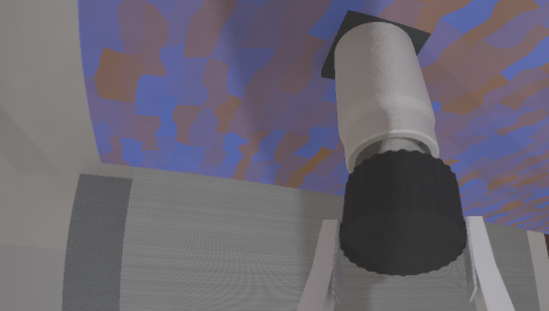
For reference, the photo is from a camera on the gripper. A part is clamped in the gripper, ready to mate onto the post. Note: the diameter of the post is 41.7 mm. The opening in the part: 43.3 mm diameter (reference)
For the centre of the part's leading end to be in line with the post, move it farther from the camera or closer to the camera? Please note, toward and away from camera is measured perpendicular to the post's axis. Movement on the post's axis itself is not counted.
closer
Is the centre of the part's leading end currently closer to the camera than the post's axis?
no
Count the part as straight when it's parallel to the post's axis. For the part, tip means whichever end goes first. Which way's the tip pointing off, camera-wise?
Away from the camera.
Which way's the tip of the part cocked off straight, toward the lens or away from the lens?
Away
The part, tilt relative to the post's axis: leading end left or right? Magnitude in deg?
right, 7 deg
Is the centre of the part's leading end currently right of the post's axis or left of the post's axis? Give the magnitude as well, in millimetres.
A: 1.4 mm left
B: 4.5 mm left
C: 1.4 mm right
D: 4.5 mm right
C
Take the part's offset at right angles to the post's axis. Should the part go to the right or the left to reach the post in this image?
The left
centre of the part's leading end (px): (402, 190)
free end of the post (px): (393, 161)
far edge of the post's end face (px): (397, 184)
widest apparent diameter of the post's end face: 91 px
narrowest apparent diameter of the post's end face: 52 px
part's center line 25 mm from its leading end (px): (403, 239)
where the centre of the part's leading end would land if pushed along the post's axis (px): (397, 165)
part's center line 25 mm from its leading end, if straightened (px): (411, 244)
